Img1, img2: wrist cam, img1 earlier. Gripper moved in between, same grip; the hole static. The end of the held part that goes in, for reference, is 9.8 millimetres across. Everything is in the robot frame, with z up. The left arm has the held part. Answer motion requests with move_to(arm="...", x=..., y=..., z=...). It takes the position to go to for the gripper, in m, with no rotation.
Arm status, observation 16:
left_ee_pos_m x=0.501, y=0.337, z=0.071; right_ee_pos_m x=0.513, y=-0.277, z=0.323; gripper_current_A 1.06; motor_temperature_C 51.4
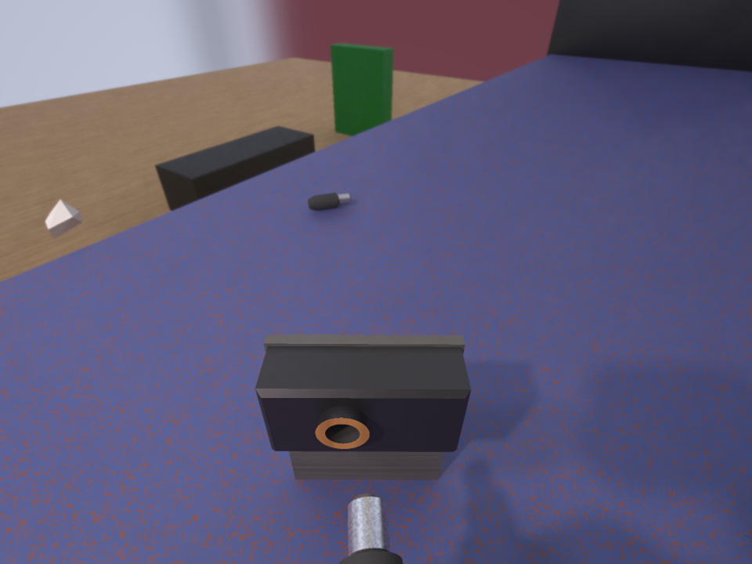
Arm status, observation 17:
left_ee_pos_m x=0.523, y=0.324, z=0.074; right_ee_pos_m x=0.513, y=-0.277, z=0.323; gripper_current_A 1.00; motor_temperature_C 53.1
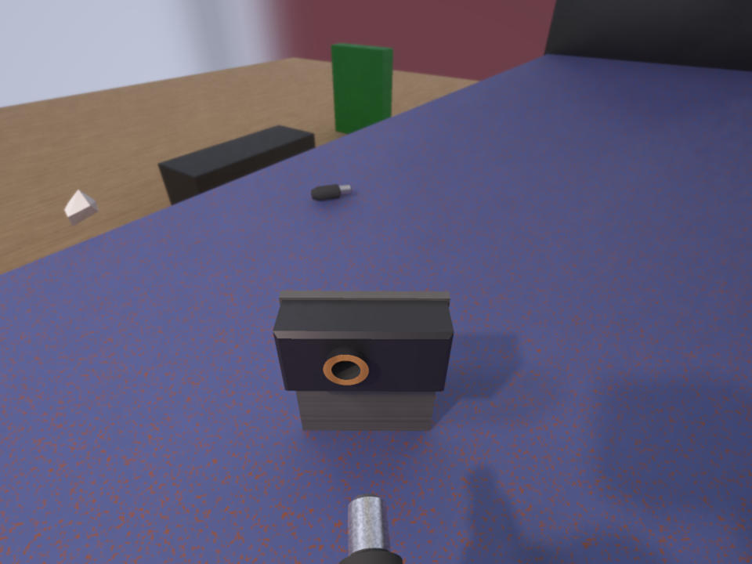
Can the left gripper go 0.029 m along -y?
move_to(arm="left", x=0.523, y=0.295, z=0.074)
